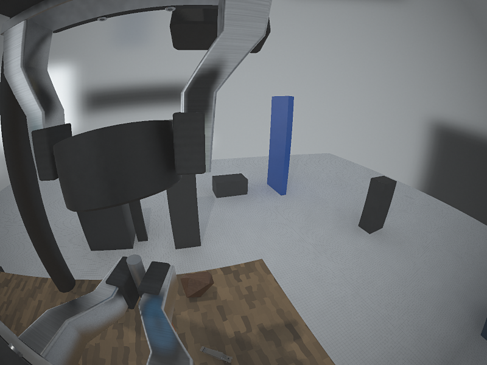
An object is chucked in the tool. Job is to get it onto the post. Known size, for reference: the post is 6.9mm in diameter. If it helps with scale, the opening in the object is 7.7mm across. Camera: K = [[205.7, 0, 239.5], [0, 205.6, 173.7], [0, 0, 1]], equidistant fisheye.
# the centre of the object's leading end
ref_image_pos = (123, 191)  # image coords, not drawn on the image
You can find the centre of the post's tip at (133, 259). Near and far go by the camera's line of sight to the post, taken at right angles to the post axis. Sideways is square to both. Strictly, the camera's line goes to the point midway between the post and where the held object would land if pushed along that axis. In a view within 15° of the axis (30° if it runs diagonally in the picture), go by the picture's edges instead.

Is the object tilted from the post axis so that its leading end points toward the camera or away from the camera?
Toward

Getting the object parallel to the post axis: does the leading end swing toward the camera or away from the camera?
Away

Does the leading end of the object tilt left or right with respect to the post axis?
Right

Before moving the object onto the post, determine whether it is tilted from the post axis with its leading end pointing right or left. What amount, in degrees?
Right, 3.6°

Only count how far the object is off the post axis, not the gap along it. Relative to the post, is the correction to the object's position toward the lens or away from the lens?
Toward the lens
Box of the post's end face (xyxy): [126, 254, 141, 264]
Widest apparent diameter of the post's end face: 15 px
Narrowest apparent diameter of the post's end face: 10 px
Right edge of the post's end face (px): (141, 257)
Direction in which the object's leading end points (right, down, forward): [0.15, 0.97, 0.19]
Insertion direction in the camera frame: [-0.02, 0.95, 0.31]
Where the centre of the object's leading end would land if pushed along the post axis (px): (139, 253)
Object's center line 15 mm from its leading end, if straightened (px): (118, 151)
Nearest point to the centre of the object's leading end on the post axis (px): (116, 195)
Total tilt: 11.9°
